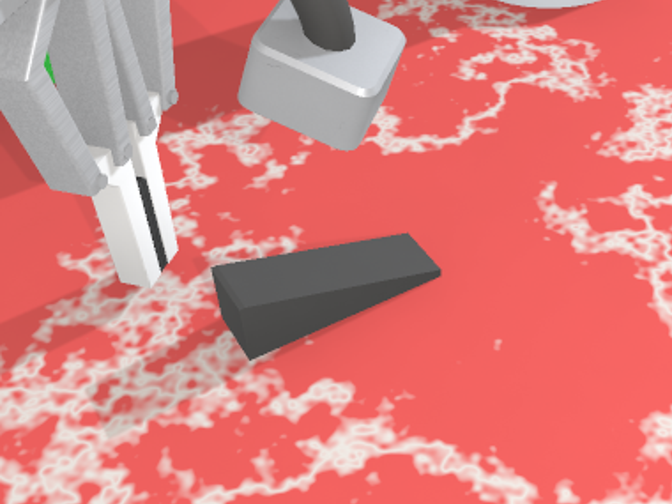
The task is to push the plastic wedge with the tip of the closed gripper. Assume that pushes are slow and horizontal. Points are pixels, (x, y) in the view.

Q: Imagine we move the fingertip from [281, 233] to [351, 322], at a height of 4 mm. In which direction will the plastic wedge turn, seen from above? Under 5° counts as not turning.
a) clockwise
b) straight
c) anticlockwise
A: a

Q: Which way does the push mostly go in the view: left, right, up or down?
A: down
